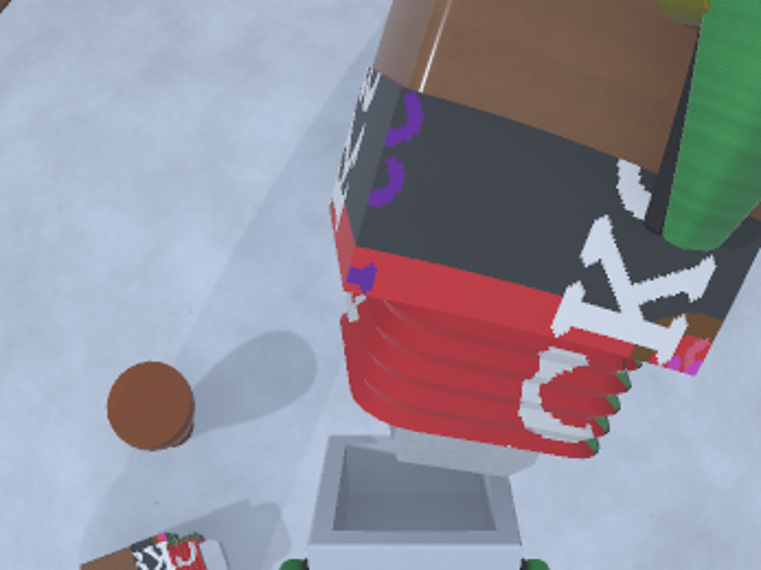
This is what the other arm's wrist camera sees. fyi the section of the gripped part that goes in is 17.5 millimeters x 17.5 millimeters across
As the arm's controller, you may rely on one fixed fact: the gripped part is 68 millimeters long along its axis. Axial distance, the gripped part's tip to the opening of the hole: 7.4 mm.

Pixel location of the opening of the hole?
(414, 483)
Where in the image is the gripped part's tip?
(442, 436)
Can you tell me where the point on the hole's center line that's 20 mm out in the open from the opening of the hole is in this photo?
(414, 344)
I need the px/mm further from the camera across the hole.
4.3
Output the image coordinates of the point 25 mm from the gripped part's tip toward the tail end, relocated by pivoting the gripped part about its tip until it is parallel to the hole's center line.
(446, 243)
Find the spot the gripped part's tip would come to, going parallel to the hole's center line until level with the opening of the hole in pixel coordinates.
(441, 483)
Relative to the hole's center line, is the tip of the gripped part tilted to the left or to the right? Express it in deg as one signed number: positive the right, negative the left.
-16
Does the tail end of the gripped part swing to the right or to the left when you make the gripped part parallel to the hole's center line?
left
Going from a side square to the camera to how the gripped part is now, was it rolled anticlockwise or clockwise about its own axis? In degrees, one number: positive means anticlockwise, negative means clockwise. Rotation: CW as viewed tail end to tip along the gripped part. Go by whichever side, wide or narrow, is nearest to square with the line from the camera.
22
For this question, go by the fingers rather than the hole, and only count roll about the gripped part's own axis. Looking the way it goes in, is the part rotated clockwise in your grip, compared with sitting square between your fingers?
Yes
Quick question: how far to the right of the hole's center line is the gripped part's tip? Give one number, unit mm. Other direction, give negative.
3.5
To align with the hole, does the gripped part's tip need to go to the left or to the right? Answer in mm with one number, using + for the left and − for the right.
3.5
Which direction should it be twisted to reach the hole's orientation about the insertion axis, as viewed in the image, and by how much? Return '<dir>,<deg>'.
clockwise,9
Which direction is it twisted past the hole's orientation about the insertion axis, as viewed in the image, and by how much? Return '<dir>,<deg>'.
counterclockwise,9
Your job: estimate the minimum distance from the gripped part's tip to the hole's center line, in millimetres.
3.5 mm
